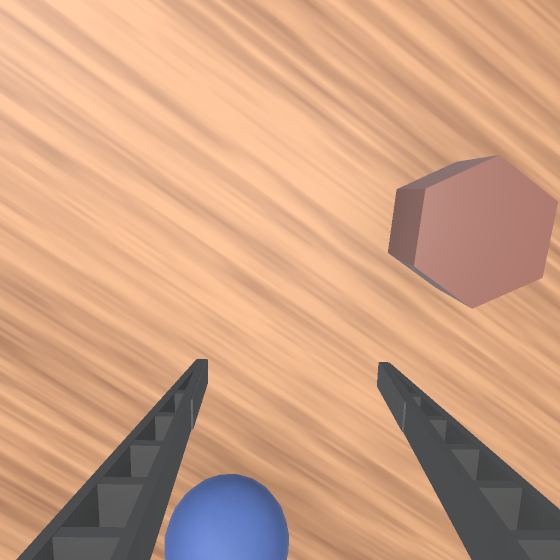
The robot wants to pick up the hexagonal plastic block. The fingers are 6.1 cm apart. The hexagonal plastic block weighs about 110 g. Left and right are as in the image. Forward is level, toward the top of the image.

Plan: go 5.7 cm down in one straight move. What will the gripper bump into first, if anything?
Nothing
